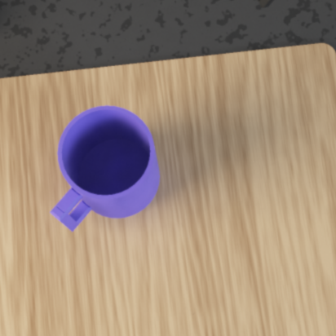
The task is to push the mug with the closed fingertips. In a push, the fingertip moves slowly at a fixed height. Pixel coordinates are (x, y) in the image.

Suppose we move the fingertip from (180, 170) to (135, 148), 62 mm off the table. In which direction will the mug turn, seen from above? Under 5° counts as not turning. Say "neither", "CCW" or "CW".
CCW
